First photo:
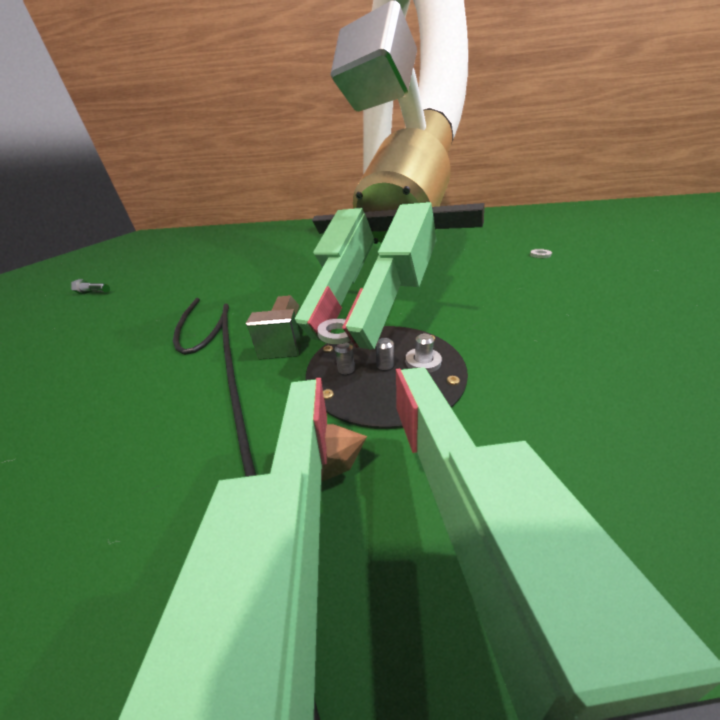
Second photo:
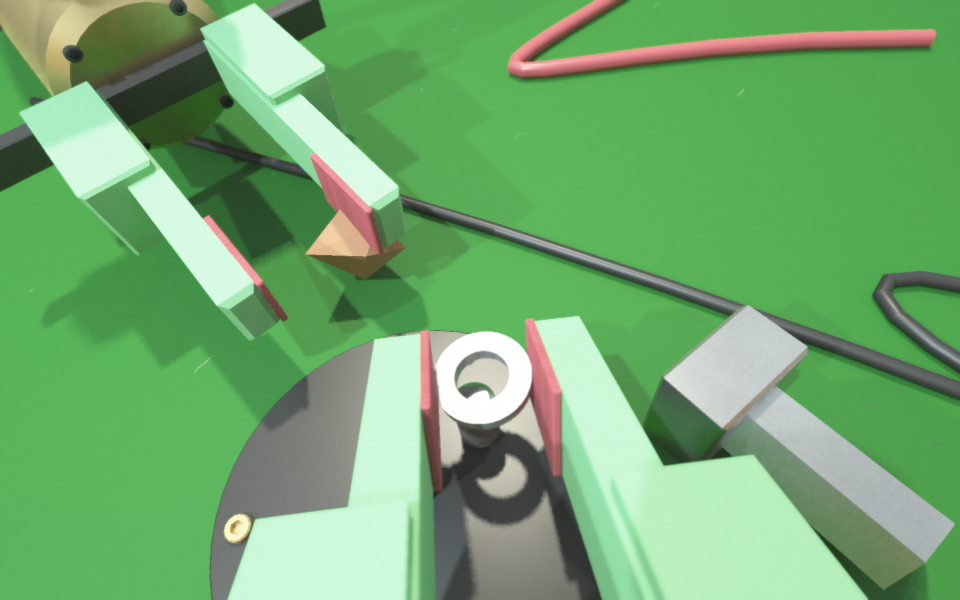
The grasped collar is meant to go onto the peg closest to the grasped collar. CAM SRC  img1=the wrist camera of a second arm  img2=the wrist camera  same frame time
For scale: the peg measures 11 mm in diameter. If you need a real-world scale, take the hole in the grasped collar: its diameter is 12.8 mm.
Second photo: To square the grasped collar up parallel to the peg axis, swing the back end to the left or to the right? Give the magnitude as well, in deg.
Right, 5.1°
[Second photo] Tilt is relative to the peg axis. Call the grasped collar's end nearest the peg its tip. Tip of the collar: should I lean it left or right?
Left.
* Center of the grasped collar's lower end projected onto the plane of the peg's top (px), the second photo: (487, 396)
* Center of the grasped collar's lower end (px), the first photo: (337, 334)
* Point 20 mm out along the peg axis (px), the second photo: (463, 358)
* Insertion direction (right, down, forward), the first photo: [0.07, 0.81, 0.58]
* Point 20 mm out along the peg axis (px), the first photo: (339, 315)
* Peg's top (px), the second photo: (473, 399)
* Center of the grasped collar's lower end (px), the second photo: (484, 383)
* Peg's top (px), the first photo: (343, 345)
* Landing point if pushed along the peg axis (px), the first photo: (338, 344)
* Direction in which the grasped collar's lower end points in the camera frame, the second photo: [0.17, 0.55, 0.82]
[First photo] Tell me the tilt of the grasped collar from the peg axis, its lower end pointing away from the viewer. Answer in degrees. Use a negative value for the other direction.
1.8
